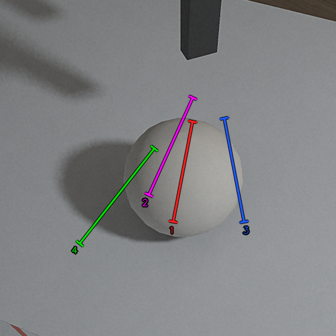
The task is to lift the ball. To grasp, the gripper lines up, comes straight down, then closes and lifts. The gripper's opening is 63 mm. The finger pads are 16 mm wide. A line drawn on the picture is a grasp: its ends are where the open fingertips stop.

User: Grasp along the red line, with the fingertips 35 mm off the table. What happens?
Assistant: It's held firmly, and lifts cleanly.
